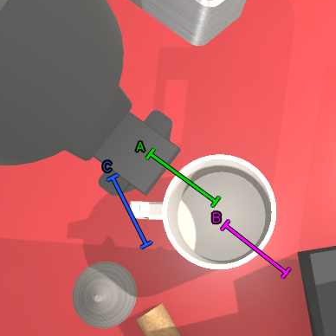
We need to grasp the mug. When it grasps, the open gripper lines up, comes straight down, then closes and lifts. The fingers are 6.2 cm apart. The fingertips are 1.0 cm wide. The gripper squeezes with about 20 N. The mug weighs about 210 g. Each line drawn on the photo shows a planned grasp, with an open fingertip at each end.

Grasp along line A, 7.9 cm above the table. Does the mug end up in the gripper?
No
